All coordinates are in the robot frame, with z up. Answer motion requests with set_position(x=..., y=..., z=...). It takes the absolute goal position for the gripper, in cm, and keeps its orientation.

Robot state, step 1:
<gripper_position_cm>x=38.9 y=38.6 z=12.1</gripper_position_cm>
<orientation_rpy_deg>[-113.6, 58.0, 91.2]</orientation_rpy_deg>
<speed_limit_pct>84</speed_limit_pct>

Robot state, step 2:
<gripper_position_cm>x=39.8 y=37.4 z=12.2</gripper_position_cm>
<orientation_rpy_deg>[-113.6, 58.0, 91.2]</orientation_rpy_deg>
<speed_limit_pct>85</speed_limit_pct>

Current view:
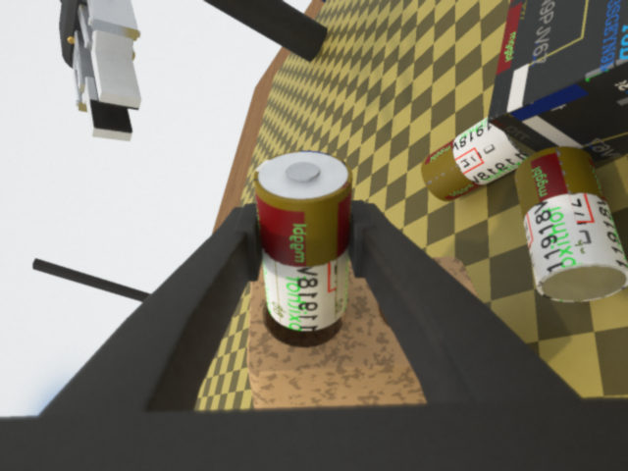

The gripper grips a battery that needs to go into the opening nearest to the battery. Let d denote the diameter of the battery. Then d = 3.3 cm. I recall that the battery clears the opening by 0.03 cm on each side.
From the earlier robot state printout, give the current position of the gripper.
x=39.8 y=37.4 z=12.2
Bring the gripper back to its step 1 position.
set_position(x=38.9, y=38.6, z=12.1)
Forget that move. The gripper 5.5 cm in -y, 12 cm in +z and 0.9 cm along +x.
set_position(x=40.7, y=31.9, z=24.2)
